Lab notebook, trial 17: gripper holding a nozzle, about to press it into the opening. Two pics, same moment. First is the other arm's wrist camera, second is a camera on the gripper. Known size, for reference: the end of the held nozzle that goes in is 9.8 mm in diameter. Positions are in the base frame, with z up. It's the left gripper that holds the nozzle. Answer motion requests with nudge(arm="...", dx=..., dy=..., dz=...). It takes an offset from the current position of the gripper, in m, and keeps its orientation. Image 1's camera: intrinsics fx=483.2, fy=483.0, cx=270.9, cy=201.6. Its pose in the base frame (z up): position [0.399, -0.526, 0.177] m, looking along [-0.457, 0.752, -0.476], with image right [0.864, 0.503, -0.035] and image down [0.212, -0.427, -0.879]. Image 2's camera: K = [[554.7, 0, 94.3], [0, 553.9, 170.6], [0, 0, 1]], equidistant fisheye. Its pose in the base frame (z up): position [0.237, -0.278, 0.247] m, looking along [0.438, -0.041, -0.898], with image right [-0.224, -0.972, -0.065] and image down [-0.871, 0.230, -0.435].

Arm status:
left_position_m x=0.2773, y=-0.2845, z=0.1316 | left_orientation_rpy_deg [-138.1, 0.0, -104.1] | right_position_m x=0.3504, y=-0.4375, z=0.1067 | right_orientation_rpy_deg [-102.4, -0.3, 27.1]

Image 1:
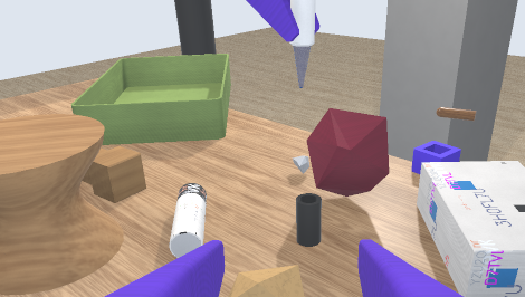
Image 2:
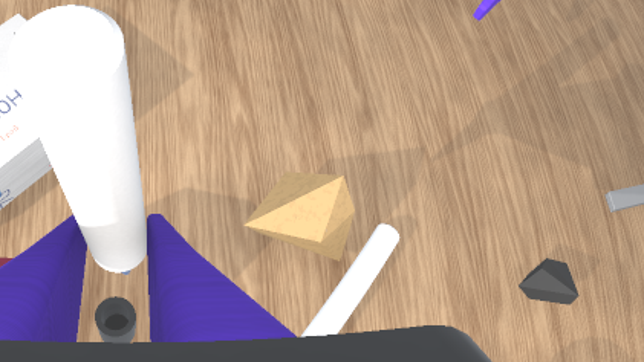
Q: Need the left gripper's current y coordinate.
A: -0.2845
